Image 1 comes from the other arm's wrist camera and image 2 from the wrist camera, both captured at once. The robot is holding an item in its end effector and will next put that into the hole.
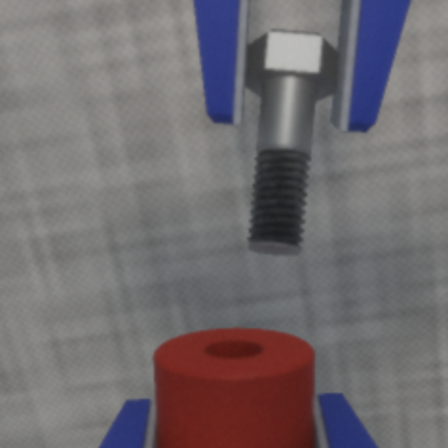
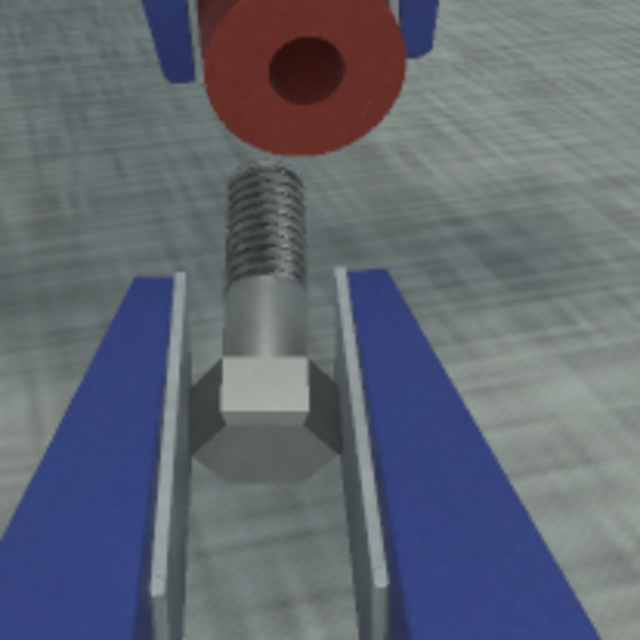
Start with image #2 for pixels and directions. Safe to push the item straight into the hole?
Not yet. Swing the item's rear end 9° right and 18° closer to the camera, pivoting on its tip. Move the item 6.6 mm right and 4.7 mm closer to the camera. Then slide it straight in.

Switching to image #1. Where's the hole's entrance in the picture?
[233, 349]

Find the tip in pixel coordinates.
[274, 251]

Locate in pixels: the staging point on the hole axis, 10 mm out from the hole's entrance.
[232, 277]

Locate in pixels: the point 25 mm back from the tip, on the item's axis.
[290, 77]

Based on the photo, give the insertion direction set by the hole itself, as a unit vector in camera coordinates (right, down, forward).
[0.02, 0.97, 0.24]

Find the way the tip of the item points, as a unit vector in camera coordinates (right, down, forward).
[-0.10, 0.99, -0.09]

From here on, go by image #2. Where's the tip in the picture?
[266, 182]

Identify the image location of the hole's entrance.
[306, 71]

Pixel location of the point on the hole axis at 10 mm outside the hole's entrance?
[319, 116]

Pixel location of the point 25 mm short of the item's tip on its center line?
[265, 407]

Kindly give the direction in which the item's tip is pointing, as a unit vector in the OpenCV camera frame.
[-0.01, -0.74, 0.67]

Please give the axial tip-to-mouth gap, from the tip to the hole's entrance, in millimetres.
12.4 mm

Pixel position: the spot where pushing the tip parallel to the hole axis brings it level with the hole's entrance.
[255, 121]

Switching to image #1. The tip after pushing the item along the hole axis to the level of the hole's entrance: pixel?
[274, 336]
